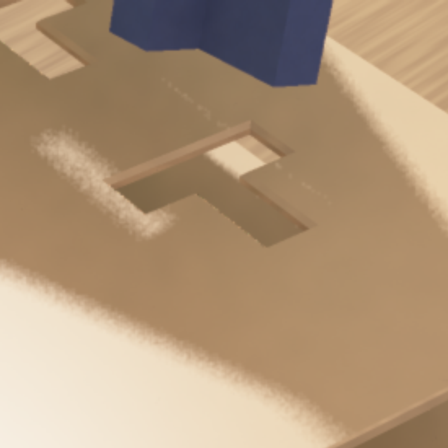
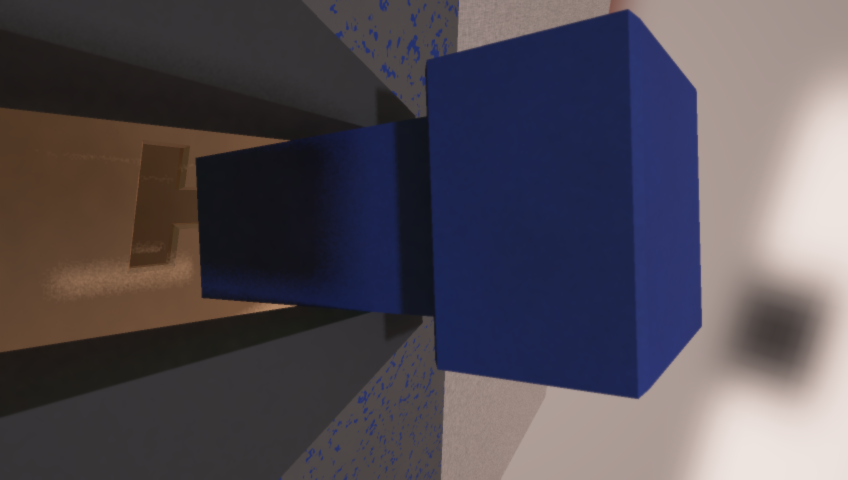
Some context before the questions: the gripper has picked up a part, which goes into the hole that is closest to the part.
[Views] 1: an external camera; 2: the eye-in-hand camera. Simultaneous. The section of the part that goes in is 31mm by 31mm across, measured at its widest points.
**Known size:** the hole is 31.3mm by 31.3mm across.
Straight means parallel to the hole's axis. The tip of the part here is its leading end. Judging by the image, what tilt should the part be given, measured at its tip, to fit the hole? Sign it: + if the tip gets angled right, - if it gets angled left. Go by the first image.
9°

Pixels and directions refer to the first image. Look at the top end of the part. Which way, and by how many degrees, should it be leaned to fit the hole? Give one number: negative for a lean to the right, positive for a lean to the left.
+9°

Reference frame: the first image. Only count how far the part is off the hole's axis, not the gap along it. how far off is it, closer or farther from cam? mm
farther, 2.4 mm

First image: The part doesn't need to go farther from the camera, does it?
No, it doesn't.

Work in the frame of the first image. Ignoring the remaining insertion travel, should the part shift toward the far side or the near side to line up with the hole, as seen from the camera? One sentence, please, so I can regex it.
It should shift toward the near side.

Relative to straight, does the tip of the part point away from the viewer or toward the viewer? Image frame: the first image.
toward

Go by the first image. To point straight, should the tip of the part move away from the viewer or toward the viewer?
away

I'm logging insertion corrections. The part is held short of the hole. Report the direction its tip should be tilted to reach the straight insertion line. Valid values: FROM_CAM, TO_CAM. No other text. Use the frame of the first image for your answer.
FROM_CAM
